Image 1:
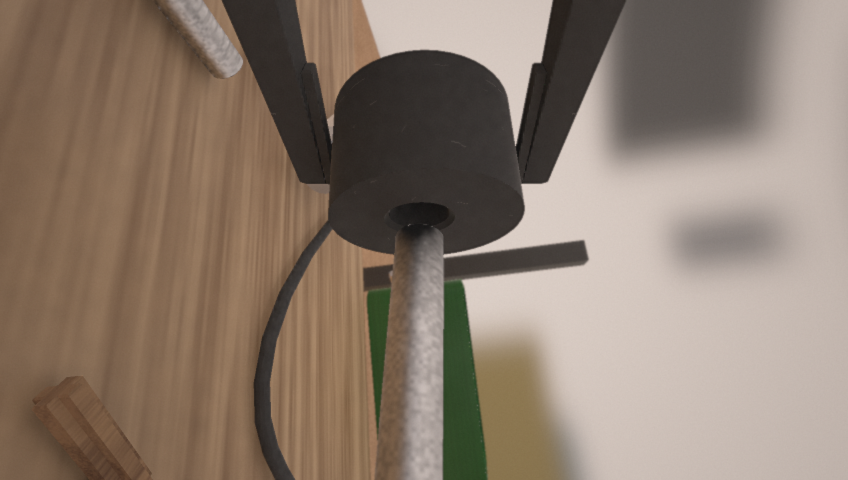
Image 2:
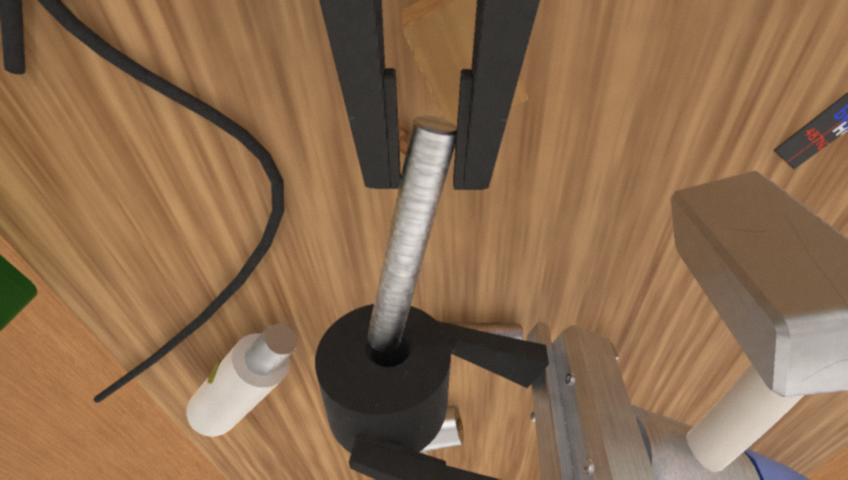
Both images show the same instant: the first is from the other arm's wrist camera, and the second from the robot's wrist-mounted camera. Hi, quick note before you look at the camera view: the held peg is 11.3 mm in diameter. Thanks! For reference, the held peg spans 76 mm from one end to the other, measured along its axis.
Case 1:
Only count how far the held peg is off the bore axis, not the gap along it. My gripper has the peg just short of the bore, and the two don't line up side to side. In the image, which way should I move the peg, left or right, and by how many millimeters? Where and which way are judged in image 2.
Right, 1.9 mm
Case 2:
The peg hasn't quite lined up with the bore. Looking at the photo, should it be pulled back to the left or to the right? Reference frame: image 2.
It should be pulled back to the right.
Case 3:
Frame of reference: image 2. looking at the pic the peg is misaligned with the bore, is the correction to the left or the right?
to the right
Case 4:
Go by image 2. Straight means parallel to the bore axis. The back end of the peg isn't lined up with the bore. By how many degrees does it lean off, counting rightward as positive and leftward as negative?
+12°
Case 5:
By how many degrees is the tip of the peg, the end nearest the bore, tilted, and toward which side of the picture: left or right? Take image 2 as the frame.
12° to the left
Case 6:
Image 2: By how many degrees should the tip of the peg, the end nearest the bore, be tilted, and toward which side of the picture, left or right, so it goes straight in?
12° to the right
